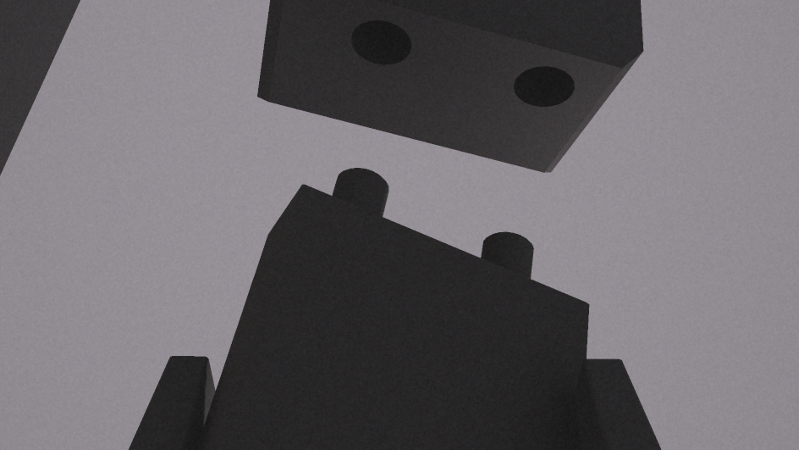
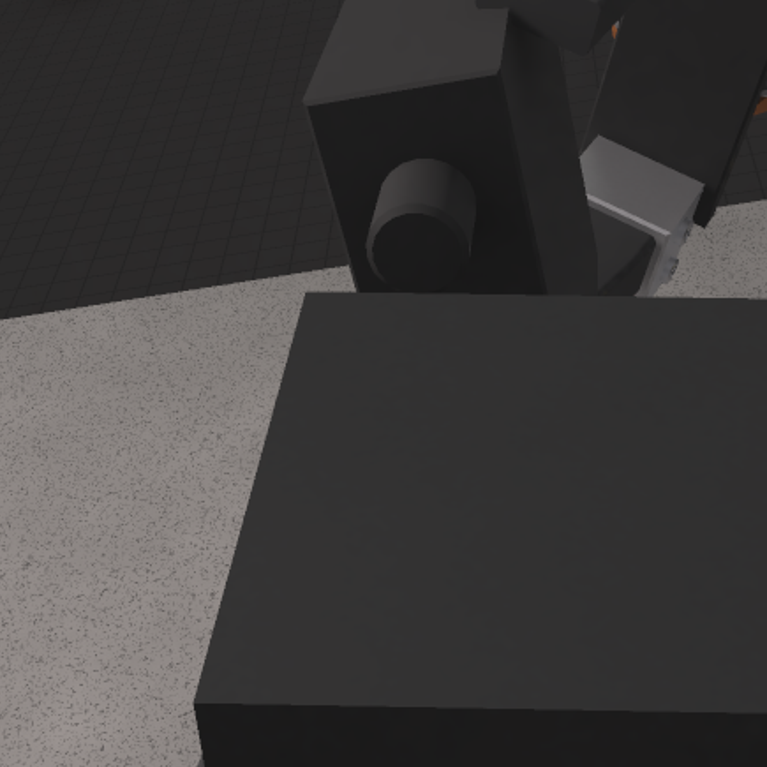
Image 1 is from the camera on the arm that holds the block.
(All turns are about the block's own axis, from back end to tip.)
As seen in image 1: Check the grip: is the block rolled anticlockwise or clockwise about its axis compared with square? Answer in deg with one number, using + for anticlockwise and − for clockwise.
-25
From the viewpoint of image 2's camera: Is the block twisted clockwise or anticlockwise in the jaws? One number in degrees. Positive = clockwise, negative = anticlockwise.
-25
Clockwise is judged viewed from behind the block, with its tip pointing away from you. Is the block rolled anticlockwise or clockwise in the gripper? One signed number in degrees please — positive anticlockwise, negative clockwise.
-25
